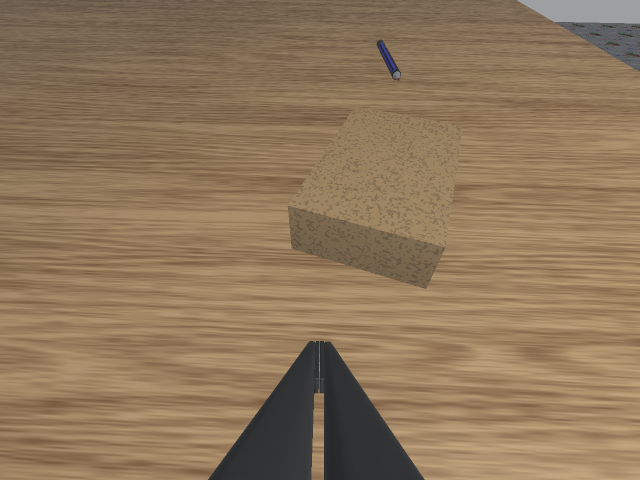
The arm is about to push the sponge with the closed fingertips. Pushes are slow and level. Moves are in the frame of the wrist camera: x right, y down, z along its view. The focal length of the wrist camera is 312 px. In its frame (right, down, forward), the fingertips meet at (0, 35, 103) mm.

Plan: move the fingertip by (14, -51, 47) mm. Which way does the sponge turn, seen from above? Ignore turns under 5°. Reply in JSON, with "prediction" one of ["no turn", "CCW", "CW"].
{"prediction": "CW"}

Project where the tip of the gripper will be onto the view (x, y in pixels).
(348, 206)

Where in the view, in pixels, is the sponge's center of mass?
(384, 182)

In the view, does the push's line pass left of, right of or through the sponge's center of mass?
Left of it
